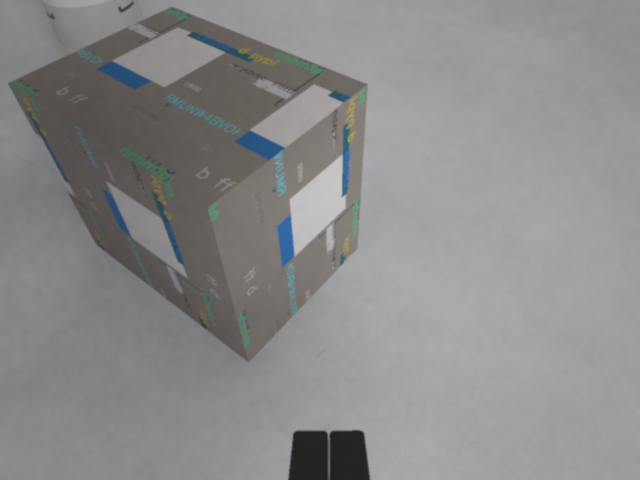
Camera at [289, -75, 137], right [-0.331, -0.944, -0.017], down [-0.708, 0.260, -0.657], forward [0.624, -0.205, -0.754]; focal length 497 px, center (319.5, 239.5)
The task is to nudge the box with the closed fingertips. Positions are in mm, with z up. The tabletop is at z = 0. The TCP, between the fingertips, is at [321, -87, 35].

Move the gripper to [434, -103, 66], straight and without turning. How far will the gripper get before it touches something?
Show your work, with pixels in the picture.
Path of the gripper's tip: [328, 444] to [250, 33]
Height above the table: 35 mm to 66 mm
After 49 mm, a finger hits the box at [260, 221].
Answer: About 49 mm
